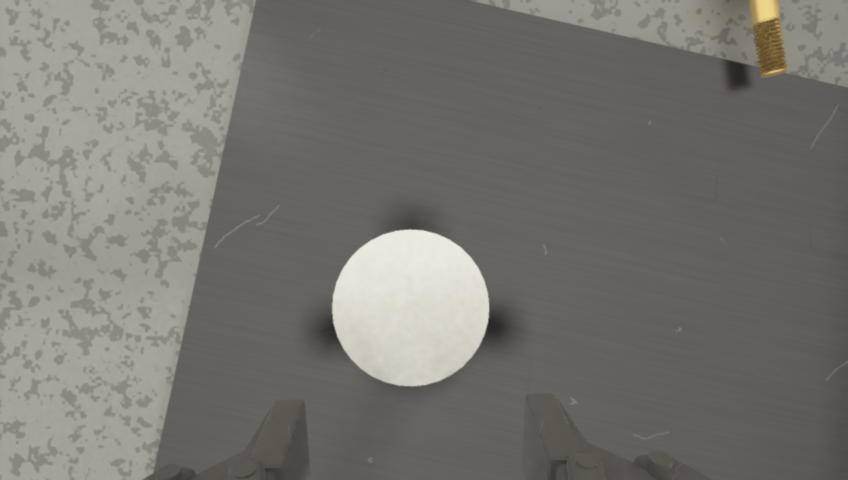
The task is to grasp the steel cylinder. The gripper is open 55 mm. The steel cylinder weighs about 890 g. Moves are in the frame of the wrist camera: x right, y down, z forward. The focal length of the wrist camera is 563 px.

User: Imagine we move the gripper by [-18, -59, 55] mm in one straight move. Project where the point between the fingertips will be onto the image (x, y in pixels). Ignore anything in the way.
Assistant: [366, 215]

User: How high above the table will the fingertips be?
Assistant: 36 mm

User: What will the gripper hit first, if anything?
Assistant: The steel cylinder
